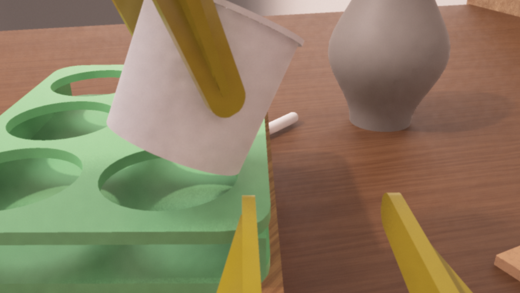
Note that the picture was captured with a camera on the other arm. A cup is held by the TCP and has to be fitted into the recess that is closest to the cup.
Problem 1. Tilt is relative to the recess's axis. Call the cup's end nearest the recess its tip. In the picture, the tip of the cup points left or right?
left
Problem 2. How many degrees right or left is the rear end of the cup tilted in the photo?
25° right.
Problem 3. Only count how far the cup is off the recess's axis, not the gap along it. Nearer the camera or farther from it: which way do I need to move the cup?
Farther from it.
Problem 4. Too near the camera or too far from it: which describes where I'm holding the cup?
Too near the camera.
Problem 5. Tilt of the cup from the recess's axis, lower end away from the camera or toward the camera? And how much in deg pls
toward, 11°
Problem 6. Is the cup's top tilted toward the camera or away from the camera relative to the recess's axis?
away
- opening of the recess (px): (169, 174)
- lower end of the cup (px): (174, 145)
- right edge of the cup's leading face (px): (238, 168)
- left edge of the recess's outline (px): (98, 180)
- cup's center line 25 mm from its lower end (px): (197, 86)
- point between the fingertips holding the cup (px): (195, 88)
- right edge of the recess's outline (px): (237, 168)
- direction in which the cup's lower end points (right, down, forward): [-0.38, 0.91, 0.19]
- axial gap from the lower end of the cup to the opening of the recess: 15.4 mm
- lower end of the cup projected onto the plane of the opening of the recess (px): (177, 180)
